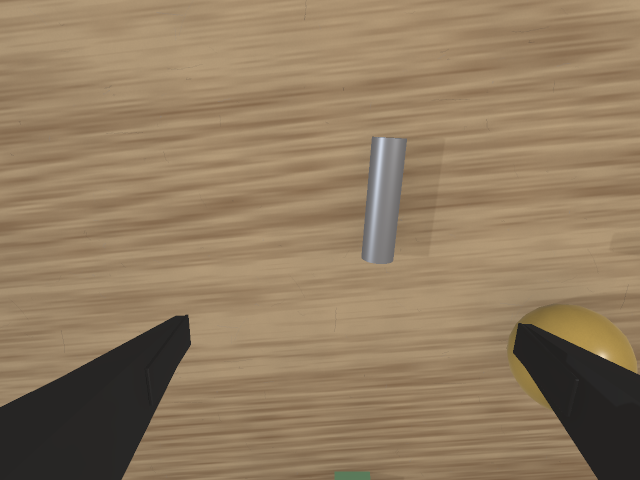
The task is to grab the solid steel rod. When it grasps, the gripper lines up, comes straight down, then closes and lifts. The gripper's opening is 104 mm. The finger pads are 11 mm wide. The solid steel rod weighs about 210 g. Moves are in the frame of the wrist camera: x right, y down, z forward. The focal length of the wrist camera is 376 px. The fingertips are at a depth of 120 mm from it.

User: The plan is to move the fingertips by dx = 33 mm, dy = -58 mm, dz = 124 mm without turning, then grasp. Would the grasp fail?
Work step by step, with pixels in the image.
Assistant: Open fingertips: (306, 195) and (466, 198)
Their height above the table: 3 mm
Way in: clear.
The fingers overlap it by 18 mm from their tips.
Width at the pads: 20 mm
Once gripped, the pads press on it head-on.
Weight: about 210 g
Center of mass: (383, 200), 1 mm horizontally from the middle of where it's gripped
The pads can hold that.
Answer: No
